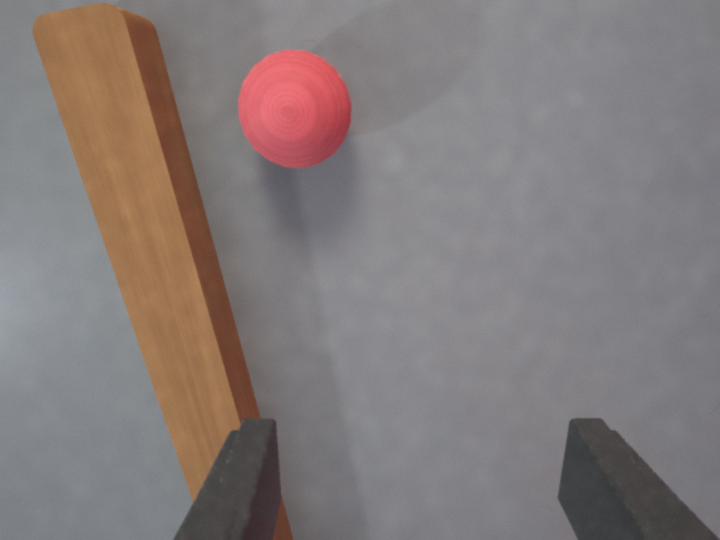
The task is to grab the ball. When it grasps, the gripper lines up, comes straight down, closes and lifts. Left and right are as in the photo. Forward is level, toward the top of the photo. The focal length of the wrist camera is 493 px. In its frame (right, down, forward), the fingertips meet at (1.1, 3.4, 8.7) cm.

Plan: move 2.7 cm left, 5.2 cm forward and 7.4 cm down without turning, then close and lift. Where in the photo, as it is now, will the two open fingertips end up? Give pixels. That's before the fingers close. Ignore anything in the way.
(218, 130) and (393, 129)

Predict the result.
It's held firmly, and lifts cleanly.

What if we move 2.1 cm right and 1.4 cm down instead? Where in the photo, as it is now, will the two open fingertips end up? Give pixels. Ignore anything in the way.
(392, 412) and (637, 411)

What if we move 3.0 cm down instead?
(299, 372) and (513, 372)

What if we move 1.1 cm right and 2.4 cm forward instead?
(338, 335) and (649, 335)
